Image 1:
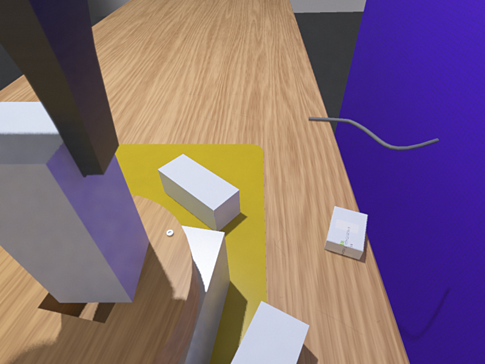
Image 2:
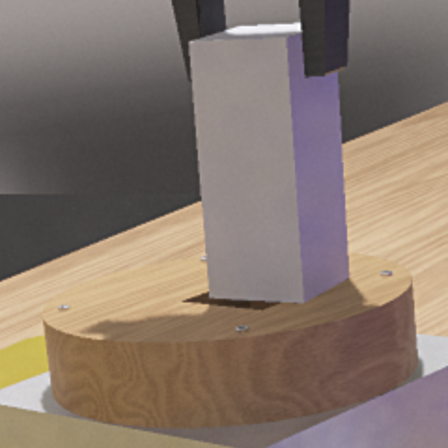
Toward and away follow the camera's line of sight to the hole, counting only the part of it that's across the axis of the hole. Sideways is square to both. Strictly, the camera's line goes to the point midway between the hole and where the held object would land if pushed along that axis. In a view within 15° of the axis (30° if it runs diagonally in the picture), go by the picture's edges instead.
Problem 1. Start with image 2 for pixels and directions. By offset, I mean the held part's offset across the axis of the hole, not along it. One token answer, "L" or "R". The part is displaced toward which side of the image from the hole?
R
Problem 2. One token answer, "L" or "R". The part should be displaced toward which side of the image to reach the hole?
L
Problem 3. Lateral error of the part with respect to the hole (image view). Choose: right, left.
Right
